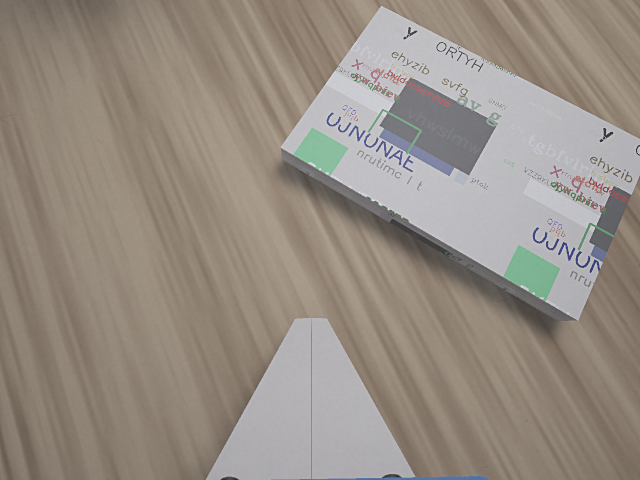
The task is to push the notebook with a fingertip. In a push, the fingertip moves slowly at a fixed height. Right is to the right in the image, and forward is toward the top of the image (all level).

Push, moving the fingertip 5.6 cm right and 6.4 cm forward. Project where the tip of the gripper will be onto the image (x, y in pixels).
(434, 179)

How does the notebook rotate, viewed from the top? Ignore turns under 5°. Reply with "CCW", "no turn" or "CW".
no turn

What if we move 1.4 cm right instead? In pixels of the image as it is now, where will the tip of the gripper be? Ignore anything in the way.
(344, 321)

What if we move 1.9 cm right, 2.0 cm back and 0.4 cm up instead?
(358, 374)

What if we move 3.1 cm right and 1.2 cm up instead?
(391, 321)
